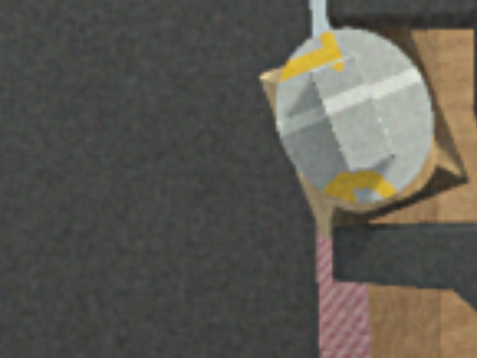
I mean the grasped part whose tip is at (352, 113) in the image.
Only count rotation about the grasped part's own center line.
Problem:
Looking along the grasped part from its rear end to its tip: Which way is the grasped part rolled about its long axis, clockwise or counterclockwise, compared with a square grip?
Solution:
Clockwise
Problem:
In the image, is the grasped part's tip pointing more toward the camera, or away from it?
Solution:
Toward
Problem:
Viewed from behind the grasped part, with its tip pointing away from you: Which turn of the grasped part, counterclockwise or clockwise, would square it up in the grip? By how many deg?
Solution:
Counterclockwise, 20 deg
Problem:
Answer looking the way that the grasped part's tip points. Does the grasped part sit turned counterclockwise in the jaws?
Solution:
No
